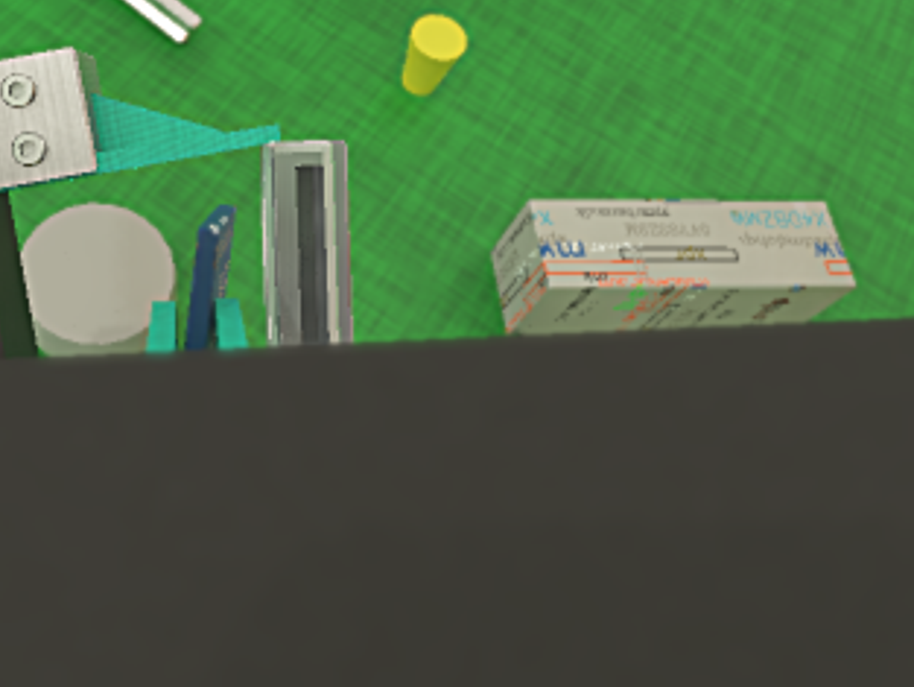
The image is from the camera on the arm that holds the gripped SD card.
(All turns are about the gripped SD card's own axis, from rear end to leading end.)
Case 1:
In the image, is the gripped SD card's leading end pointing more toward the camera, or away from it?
Away
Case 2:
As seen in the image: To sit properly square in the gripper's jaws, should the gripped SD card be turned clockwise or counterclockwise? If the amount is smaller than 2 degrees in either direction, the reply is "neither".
Counterclockwise
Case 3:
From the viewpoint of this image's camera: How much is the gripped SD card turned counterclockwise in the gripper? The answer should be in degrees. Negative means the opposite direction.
-9.0
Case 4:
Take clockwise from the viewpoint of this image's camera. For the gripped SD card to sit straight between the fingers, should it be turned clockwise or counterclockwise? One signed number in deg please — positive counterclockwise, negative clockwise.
9.0
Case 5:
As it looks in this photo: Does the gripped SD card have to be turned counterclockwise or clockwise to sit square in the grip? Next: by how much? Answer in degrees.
9.0 degrees counterclockwise
